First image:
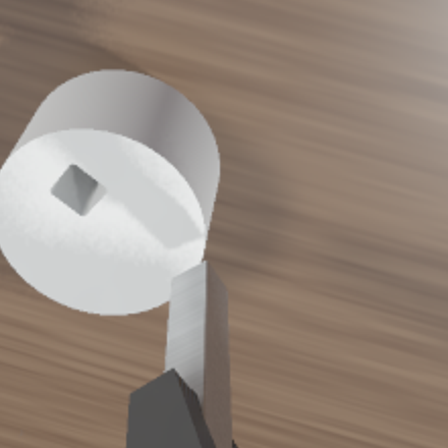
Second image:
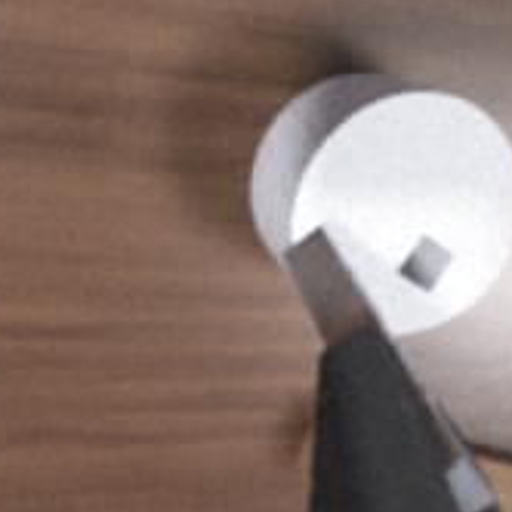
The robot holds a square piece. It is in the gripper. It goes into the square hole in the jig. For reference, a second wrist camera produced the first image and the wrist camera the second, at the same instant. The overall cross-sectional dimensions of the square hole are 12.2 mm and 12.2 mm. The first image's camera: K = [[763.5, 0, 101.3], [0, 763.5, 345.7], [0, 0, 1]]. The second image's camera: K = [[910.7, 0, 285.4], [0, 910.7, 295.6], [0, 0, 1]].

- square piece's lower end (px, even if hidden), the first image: (199, 283)
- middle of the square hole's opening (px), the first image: (78, 191)
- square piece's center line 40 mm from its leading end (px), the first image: (197, 382)
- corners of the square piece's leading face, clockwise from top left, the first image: (173, 278), (206, 261), (225, 289), (193, 305)
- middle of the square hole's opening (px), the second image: (426, 263)
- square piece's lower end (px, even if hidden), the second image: (313, 254)
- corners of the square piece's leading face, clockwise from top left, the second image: (283, 252), (319, 225), (343, 256), (308, 281)
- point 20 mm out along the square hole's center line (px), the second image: (465, 290)
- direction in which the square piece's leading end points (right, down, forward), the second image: [-0.21, -0.47, 0.86]
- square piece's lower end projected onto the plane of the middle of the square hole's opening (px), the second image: (289, 232)
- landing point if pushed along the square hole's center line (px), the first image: (207, 245)
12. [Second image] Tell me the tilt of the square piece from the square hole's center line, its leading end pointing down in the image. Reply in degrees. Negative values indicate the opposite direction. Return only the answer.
-7
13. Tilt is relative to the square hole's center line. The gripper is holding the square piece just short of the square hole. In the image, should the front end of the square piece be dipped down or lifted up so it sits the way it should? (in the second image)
down
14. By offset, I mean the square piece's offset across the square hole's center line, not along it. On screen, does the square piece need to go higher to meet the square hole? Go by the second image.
No
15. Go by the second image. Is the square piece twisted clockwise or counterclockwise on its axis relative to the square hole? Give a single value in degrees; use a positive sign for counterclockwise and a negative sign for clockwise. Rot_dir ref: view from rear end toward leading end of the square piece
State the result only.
-17
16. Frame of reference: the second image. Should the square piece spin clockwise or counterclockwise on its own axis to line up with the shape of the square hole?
counterclockwise
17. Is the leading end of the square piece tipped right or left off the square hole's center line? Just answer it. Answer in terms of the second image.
right
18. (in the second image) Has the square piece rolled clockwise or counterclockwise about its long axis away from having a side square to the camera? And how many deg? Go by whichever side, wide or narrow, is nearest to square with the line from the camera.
counterclockwise, 9°
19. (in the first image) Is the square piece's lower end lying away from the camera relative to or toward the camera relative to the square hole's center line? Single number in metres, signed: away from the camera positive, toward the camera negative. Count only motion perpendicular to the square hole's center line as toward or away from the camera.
0.0037
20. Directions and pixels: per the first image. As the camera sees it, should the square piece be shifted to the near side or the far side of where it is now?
the near side
